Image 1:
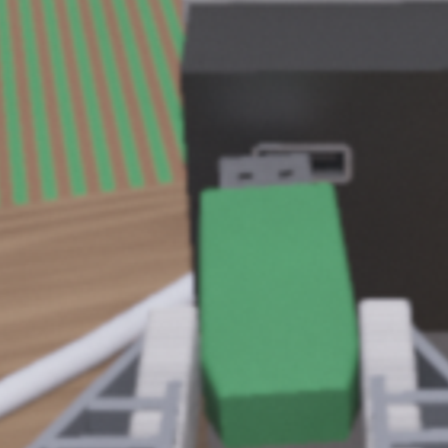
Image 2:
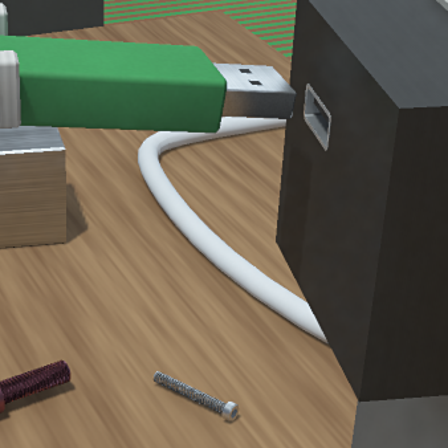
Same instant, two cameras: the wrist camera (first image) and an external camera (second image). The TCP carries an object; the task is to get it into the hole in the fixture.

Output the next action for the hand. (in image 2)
Swing the object's back end 5° toward the bottom of the picture and 6° further from the camera, pivoting on its tip. Shift the object 4.0 mm toward the bottom of the picture and 3.7 mm nearer to the camera. Then guide it straight in.
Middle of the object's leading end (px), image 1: (264, 170)
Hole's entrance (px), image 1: (301, 164)
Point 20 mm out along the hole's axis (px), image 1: (301, 254)
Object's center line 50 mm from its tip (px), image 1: (283, 398)
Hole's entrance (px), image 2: (316, 116)
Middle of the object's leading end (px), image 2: (282, 92)
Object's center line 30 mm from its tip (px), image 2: (96, 83)
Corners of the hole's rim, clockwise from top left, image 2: (307, 86), (329, 117), (326, 147), (304, 115)
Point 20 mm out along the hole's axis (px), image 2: (190, 122)
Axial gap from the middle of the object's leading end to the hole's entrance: 4.5 mm
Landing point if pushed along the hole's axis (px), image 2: (309, 91)
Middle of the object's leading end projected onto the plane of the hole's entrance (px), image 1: (265, 151)
